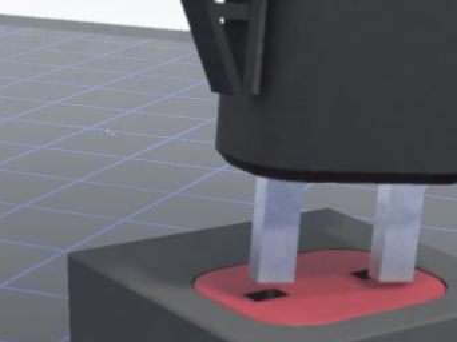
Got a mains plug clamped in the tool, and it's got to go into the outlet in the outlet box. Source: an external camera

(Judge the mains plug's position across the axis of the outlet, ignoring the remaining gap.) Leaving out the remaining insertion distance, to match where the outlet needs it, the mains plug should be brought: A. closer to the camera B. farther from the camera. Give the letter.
B

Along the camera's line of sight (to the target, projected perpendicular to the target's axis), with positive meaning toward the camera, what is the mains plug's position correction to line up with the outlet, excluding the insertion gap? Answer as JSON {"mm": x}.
{"mm": -4.8}

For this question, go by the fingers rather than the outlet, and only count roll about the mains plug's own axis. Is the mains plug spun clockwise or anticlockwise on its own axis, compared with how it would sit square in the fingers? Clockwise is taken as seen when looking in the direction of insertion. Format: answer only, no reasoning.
clockwise

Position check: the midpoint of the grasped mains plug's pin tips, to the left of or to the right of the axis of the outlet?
right

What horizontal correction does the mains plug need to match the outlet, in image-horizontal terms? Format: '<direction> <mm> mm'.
left 1.9 mm

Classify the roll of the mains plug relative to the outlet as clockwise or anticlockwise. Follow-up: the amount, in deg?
clockwise, 11 deg

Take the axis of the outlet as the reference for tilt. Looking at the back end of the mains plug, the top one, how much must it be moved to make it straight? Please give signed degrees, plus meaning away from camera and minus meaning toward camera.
-6°

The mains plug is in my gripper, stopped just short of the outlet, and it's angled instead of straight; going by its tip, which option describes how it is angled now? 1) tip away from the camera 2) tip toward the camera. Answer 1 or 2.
2

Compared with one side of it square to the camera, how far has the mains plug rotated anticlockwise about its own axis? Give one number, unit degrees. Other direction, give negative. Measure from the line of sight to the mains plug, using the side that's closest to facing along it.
28

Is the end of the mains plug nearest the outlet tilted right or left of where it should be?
left

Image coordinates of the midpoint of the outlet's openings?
(319, 283)

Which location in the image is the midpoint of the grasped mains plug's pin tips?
(331, 281)

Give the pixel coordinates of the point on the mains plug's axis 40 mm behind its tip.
(358, 27)

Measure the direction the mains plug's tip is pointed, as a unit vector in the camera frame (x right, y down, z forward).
[-0.09, 0.93, 0.36]

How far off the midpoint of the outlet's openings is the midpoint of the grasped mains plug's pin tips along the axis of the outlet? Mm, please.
2.0 mm

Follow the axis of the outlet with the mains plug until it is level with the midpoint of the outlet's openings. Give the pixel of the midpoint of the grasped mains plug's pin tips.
(330, 293)

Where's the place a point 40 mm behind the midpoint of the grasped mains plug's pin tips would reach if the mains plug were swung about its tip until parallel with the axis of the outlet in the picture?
(343, 29)
